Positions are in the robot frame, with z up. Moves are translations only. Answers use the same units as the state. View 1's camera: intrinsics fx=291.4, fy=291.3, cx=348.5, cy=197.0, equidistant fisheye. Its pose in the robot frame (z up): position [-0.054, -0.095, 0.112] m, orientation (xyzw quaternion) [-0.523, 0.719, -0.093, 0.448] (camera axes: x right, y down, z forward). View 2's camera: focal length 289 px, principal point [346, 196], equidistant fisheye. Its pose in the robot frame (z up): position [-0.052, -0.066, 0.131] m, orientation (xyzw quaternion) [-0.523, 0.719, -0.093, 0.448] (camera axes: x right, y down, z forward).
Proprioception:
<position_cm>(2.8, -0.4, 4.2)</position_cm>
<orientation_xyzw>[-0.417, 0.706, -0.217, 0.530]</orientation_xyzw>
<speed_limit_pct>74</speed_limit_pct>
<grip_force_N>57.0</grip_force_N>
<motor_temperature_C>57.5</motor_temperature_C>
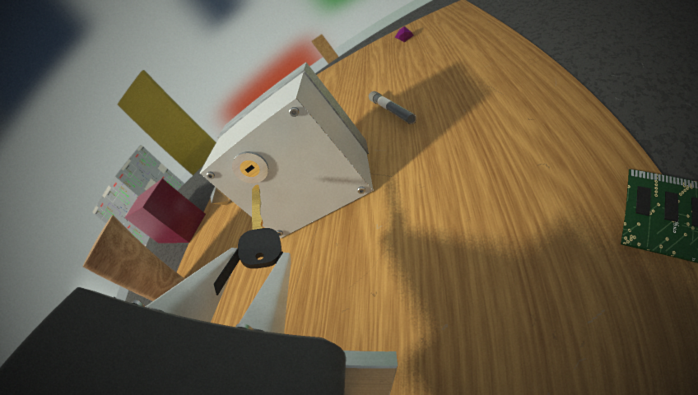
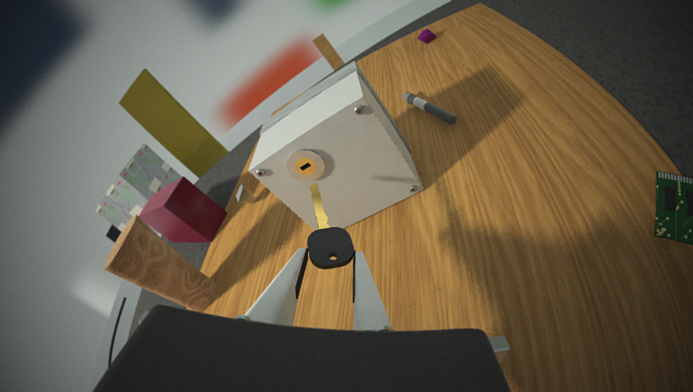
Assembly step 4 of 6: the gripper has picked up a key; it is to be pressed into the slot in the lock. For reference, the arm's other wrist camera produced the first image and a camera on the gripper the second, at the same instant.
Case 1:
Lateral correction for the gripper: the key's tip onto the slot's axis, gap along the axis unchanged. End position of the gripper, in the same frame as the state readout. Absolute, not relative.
(2.8, -0.3, 5.0)
